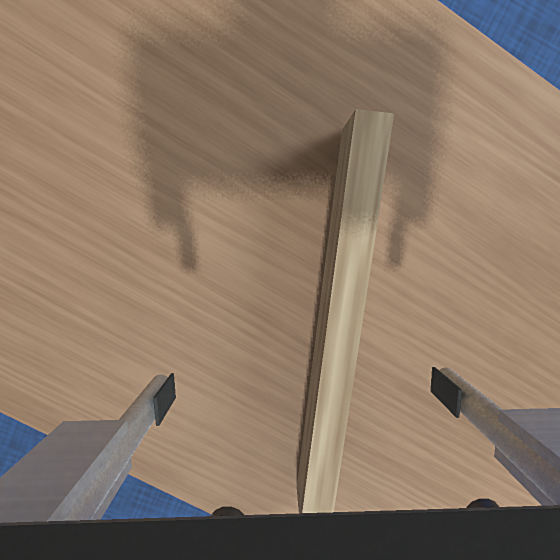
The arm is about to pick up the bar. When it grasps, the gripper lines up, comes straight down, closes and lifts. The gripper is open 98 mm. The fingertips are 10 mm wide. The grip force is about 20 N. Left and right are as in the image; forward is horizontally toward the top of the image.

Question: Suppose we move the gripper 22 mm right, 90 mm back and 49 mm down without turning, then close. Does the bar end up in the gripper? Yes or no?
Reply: Yes
